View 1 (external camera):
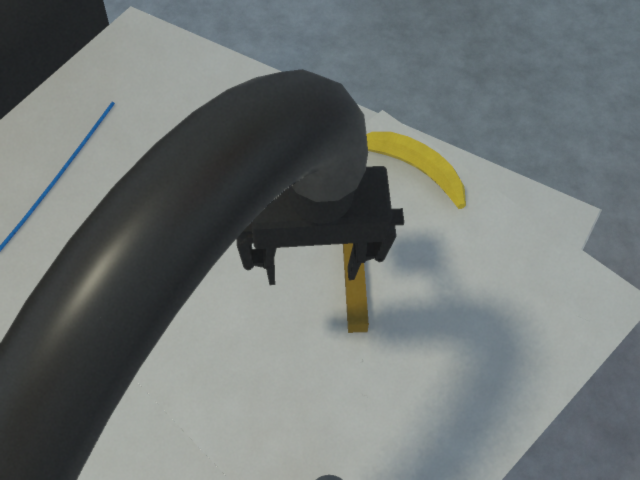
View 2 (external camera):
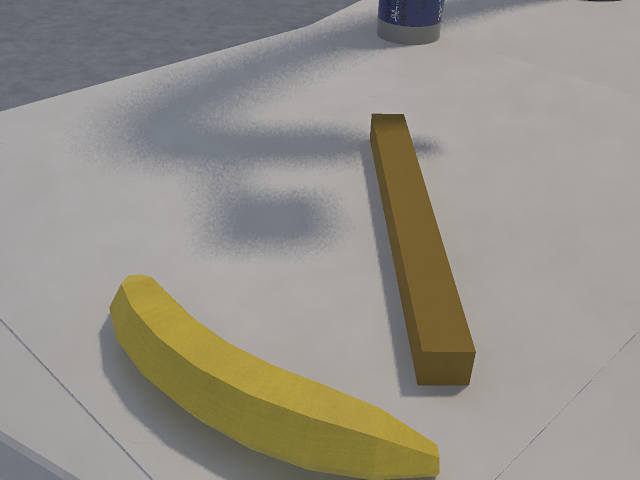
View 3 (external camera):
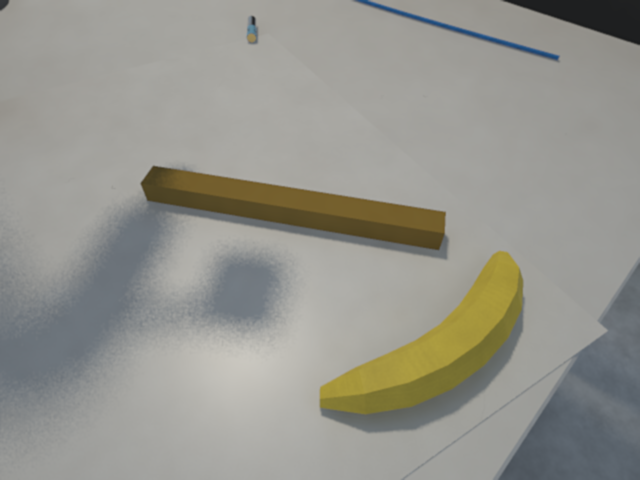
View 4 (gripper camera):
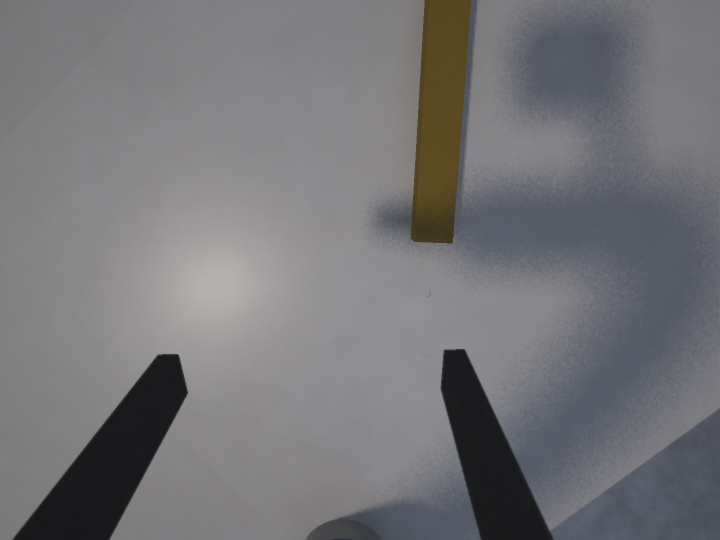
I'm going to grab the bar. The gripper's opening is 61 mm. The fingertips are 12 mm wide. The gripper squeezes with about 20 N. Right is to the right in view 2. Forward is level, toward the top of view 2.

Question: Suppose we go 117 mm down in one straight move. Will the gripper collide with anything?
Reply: No
